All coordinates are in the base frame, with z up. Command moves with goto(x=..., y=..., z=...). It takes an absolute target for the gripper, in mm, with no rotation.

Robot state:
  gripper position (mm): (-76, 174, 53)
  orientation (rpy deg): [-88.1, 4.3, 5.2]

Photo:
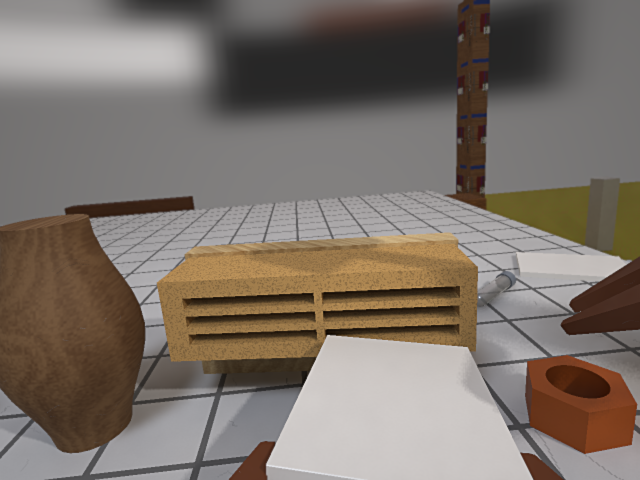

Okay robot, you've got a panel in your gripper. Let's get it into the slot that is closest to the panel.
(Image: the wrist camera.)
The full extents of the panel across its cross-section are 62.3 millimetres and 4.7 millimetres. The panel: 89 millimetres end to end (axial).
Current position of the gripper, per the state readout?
(-76, 174, 53)
